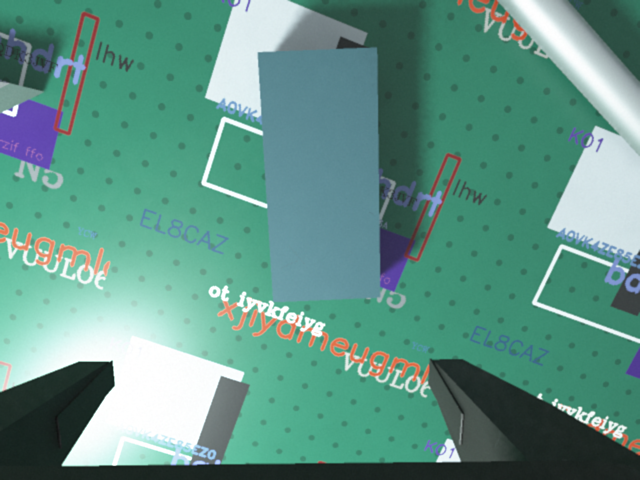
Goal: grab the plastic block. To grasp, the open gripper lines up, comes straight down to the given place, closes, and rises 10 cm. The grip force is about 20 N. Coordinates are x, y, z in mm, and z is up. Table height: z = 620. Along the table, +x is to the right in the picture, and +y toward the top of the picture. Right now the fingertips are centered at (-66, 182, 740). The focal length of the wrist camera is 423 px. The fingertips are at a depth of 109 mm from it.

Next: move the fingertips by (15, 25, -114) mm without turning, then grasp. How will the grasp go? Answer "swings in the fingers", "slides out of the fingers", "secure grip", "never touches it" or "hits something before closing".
secure grip

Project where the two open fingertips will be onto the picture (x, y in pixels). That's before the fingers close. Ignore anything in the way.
(241, 215) and (399, 215)

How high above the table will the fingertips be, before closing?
6 mm

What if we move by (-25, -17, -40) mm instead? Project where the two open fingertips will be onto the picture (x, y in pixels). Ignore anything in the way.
(97, 360) and (325, 359)

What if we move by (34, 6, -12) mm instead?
(251, 331) and (534, 330)

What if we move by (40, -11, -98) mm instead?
(290, 293) and (454, 293)

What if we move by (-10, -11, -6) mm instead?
(93, 400) and (387, 398)

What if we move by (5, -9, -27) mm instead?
(170, 356) and (419, 355)

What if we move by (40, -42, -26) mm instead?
(280, 448) and (518, 445)
